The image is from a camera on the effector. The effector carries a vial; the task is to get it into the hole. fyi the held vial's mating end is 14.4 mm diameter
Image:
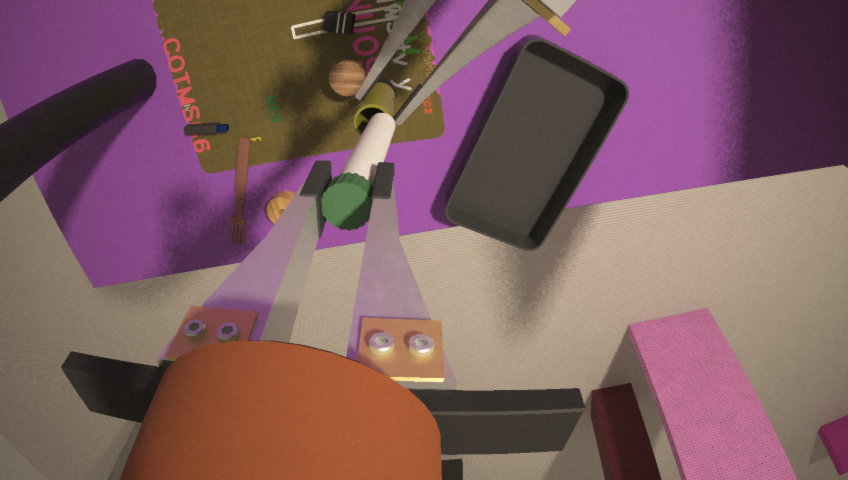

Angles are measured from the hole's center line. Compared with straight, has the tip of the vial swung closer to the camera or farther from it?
farther
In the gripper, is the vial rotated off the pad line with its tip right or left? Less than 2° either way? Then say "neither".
Right
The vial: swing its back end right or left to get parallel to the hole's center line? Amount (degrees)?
Right, 4°
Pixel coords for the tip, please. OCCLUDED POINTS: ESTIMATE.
[382, 125]
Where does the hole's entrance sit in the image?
[372, 122]
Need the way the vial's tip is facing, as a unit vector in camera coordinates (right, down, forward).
[0.03, -0.49, 0.87]
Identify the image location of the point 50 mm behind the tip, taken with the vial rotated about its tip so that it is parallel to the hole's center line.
[374, 163]
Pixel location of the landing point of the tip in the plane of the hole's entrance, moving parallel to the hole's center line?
[382, 123]
